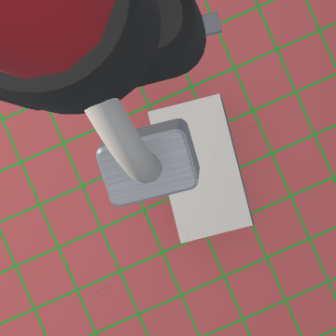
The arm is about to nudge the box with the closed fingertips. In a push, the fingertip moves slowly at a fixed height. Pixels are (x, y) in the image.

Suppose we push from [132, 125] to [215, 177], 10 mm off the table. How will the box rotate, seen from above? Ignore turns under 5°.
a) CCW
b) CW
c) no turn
b
